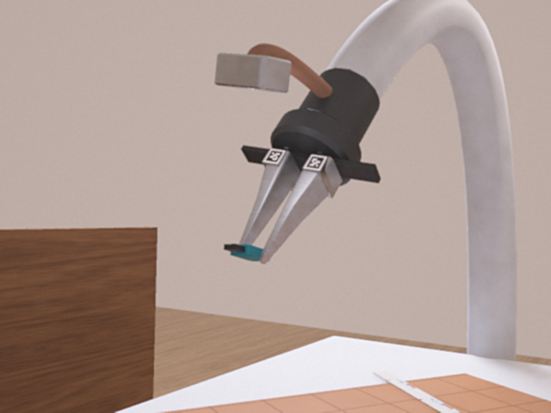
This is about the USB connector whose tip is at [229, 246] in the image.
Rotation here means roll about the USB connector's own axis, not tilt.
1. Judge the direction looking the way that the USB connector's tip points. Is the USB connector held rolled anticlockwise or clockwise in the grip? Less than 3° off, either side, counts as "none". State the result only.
clockwise
